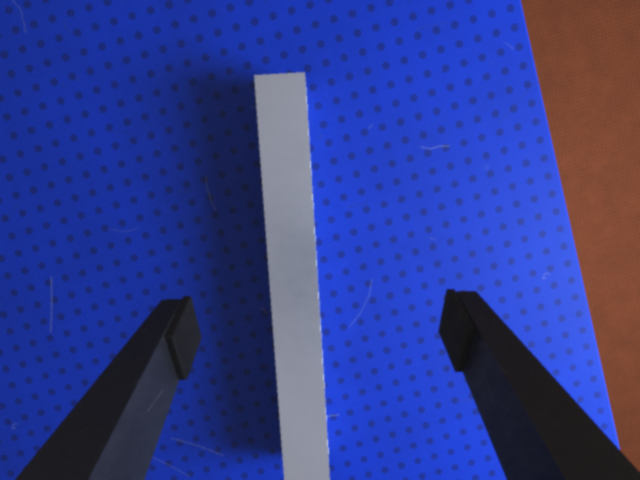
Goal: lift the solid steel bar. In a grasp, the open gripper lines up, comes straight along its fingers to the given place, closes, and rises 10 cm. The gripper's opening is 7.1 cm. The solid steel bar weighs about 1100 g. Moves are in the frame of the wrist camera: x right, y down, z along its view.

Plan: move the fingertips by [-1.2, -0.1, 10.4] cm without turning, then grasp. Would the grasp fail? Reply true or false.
false

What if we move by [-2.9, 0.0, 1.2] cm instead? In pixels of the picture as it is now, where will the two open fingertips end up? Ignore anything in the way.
[118, 309] and [338, 303]

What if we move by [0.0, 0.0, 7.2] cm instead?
[246, 285] and [392, 281]
